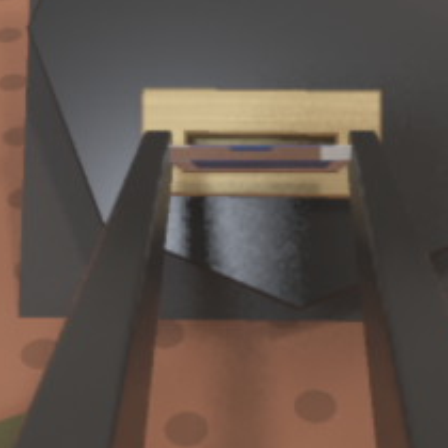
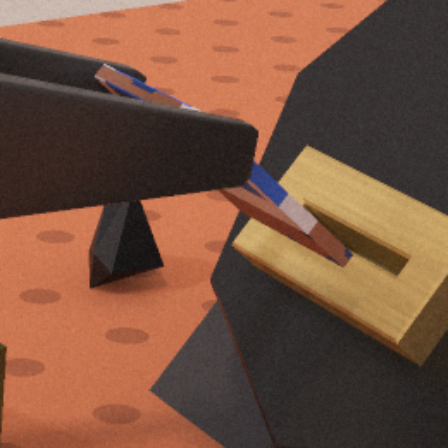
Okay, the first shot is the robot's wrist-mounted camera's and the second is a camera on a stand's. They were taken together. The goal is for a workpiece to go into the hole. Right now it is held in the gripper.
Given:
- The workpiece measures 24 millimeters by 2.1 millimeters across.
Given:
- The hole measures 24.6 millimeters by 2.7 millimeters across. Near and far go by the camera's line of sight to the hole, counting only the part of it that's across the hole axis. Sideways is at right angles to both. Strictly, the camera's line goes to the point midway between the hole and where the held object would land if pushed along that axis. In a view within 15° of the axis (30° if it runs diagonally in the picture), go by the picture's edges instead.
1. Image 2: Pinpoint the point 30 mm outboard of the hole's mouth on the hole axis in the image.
(211, 107)
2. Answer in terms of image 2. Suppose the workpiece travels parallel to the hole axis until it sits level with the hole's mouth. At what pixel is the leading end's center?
(327, 262)
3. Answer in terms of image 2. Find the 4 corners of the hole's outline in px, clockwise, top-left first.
(302, 201), (407, 257), (395, 274), (290, 216)
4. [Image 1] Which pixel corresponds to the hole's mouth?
(261, 142)
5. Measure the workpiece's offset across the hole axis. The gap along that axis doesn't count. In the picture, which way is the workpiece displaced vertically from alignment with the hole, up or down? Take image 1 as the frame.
Down
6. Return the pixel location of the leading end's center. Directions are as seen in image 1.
(260, 166)
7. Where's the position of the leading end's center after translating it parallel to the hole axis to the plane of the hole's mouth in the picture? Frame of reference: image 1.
(260, 168)
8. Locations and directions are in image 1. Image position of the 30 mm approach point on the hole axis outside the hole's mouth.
(261, 126)
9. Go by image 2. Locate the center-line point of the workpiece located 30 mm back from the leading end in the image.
(155, 102)
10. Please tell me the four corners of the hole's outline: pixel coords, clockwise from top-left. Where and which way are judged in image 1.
(186, 133), (336, 135), (336, 151), (185, 149)
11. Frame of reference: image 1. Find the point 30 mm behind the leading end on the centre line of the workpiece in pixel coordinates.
(260, 154)
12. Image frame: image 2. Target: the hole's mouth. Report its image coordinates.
(347, 236)
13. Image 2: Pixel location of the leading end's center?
(296, 233)
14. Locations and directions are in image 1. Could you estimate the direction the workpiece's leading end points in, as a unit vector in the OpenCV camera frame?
[0.00, 0.11, 0.99]
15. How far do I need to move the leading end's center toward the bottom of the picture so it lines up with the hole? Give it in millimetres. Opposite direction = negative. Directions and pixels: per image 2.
-4
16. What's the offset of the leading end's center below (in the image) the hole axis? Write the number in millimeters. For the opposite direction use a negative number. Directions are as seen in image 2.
4
